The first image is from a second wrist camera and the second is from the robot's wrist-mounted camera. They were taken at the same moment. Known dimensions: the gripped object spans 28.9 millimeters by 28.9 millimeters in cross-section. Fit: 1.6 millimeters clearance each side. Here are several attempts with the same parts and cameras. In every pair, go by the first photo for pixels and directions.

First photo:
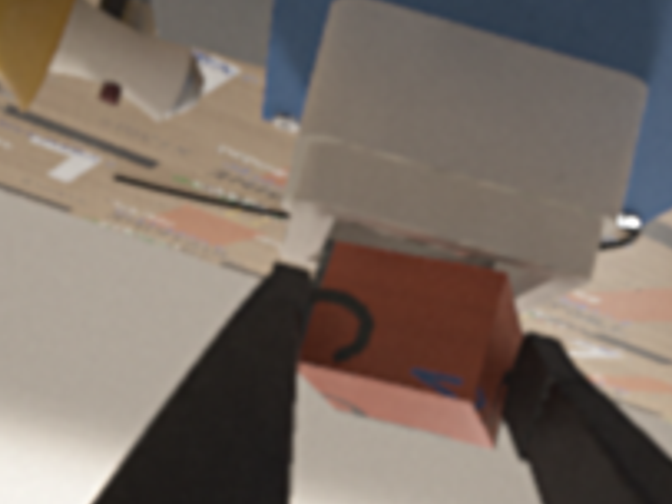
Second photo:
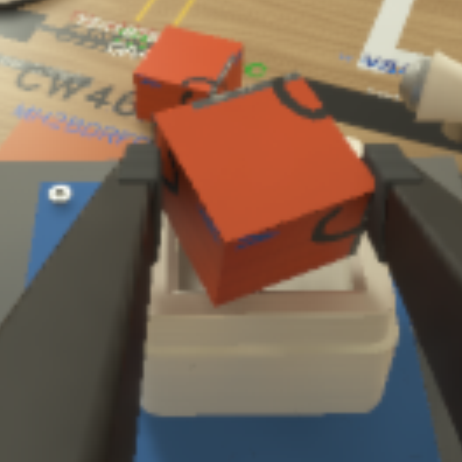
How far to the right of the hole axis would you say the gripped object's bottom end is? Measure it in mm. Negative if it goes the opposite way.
2.8
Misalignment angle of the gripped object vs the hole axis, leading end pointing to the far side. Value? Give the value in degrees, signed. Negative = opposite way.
7
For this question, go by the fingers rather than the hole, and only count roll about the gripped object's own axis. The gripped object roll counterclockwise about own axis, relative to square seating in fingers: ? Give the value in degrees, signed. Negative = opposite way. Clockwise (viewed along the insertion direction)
25
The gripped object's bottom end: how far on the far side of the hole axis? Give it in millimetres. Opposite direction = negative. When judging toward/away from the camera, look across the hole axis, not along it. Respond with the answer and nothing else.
-3.2
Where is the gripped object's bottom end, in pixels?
(430, 290)
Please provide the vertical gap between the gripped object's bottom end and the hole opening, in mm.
3.7

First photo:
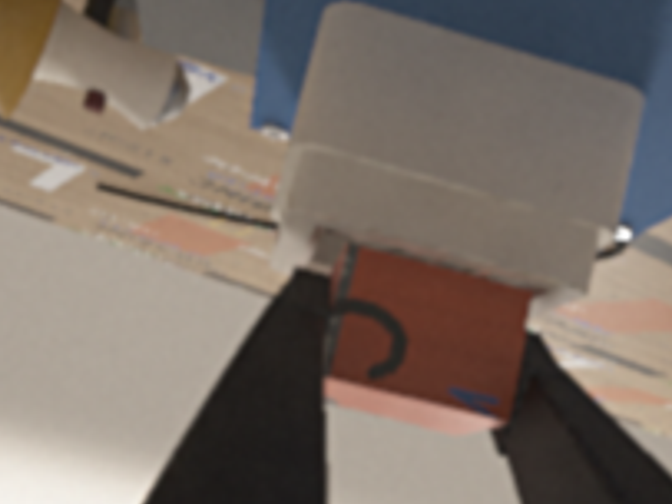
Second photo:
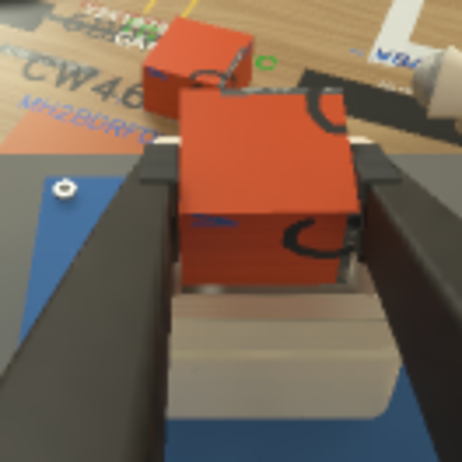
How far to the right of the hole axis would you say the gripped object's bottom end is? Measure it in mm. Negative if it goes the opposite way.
1.8
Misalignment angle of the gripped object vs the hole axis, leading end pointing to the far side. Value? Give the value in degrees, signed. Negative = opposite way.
2
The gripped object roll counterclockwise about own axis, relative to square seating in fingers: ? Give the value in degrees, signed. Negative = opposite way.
0
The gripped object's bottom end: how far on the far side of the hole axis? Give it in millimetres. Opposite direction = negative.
-1.1
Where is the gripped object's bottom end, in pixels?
(420, 287)
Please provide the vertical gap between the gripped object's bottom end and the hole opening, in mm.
1.0
